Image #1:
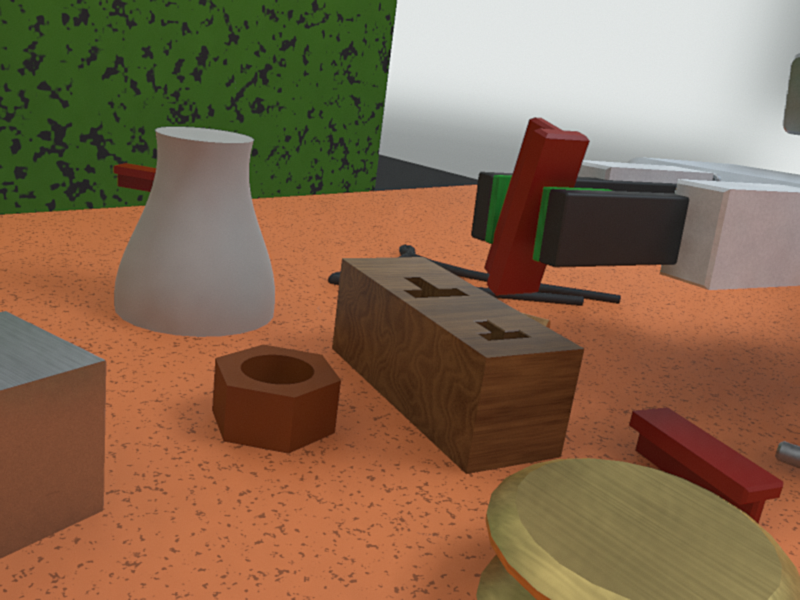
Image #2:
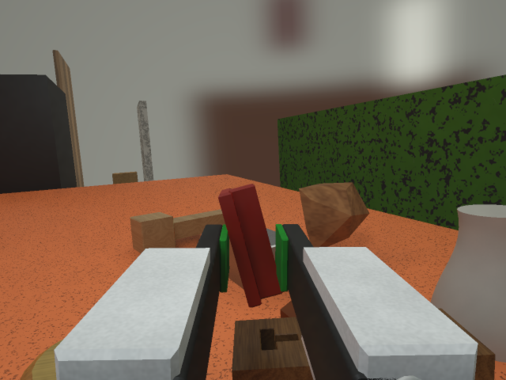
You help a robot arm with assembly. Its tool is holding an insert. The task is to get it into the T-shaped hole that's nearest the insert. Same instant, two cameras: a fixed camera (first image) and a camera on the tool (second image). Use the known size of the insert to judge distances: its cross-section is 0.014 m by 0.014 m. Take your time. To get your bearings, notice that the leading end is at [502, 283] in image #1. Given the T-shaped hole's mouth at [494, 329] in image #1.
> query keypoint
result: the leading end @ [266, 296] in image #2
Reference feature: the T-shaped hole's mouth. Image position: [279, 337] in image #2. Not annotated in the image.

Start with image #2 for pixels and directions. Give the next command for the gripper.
Tilt the insert's upper end 12 degrees right, pivoting on its leading end. Move the insert 4.4 mm right and 3.5 mm toward the camera. Then slide it straight in.
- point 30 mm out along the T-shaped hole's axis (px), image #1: [512, 228]
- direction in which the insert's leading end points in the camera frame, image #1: [-0.22, 0.86, 0.47]
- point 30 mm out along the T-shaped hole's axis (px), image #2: [276, 264]
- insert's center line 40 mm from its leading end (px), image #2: [239, 200]
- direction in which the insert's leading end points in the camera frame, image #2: [0.26, 0.96, 0.13]
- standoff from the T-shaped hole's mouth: 15.6 mm
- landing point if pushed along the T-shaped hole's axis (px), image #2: [268, 333]
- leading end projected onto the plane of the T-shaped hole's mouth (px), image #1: [492, 335]
